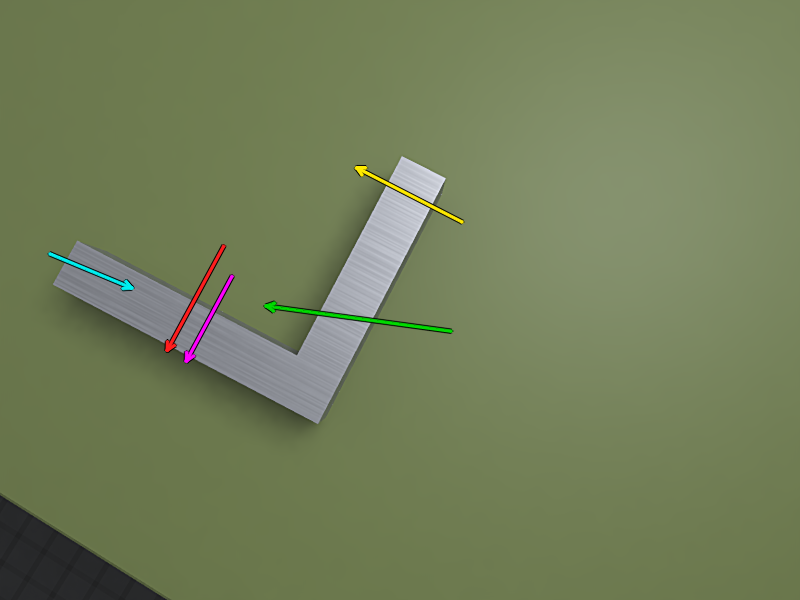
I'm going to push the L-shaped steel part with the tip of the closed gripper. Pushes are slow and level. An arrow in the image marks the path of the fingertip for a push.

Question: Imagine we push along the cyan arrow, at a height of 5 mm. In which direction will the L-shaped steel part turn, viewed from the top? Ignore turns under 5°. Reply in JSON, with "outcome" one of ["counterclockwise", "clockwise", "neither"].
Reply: {"outcome": "neither"}

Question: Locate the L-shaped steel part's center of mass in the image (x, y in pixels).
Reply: (278, 305)
